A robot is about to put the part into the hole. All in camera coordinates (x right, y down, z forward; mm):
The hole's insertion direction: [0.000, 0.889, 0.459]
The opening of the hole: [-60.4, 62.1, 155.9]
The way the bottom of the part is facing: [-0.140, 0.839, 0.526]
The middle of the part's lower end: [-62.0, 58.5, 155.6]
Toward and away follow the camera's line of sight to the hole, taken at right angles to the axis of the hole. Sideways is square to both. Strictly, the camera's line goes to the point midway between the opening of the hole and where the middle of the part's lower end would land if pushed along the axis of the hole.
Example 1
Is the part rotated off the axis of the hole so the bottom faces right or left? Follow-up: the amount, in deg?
Left, 5 degrees
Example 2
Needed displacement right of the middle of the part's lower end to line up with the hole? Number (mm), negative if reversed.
+0.7
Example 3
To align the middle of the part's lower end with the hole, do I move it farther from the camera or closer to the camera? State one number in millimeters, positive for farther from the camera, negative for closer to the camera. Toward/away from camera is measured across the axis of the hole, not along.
-2.0
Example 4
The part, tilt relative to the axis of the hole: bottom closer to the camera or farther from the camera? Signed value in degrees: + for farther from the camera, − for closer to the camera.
+8
